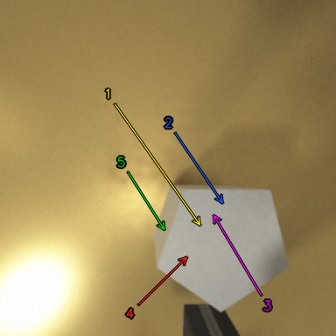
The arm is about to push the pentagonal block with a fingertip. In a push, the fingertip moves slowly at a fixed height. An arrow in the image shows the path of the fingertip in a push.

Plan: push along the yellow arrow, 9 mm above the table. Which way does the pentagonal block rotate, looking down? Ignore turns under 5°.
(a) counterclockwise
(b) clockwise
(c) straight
c
